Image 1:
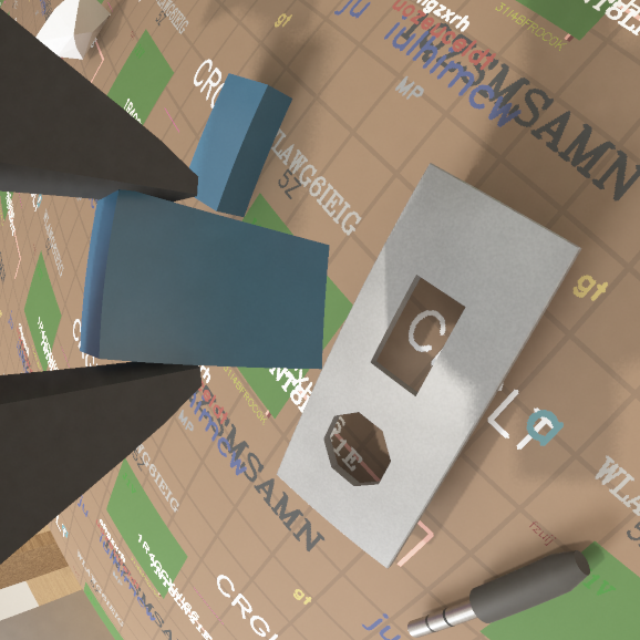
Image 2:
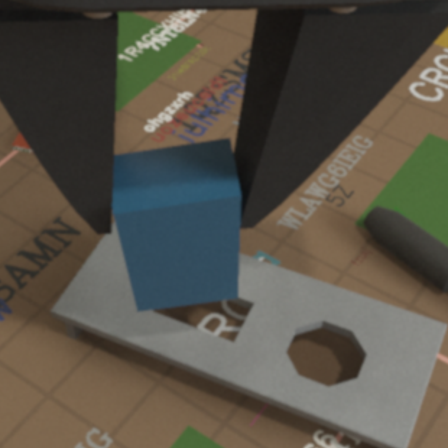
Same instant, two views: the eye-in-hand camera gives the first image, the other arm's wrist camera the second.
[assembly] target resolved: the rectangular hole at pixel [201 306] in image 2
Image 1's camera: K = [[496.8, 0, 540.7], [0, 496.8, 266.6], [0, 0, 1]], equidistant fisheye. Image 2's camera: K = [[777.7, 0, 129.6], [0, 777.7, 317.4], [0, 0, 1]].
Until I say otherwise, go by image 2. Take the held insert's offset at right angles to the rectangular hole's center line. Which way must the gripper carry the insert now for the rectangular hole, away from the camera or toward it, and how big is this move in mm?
Away from the camera, 14.1 mm.
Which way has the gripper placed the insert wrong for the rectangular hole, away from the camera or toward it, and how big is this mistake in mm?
Toward the camera, 14.1 mm.
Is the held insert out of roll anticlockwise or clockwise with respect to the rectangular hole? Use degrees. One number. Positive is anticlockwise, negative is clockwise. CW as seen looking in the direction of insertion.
32
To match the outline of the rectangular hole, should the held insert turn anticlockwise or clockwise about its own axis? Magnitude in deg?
32° clockwise
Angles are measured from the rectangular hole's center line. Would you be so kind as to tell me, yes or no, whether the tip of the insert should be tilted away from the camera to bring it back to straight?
No
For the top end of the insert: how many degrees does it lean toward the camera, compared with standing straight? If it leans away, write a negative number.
+13°
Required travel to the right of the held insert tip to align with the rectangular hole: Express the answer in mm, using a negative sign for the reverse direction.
5.1
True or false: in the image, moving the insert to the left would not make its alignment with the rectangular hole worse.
False
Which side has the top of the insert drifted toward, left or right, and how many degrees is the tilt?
Left, 4°
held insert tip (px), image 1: (303, 306)
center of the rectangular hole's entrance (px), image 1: (415, 336)
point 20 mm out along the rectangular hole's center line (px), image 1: (374, 341)
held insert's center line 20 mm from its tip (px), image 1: (224, 295)
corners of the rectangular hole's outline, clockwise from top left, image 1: (416, 274), (465, 306), (415, 396), (370, 362)
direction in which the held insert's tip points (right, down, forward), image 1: [0.41, 0.16, 0.90]
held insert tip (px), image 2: (184, 280)
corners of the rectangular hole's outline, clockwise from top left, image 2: (171, 273), (254, 303), (233, 342), (148, 309)
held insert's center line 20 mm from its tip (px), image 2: (179, 241)
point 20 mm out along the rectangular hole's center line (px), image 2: (204, 261)
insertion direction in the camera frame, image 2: [0.03, 0.60, 0.80]
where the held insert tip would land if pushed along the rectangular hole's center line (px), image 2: (181, 344)
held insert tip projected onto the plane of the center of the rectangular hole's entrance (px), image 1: (371, 306)
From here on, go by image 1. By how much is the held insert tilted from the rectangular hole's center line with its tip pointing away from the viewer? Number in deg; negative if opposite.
-12
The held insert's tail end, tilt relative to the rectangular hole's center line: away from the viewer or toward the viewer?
away
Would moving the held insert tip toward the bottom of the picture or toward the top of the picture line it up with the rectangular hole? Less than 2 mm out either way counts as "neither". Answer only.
down
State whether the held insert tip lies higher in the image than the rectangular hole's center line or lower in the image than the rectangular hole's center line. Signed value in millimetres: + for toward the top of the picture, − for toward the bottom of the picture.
8.3
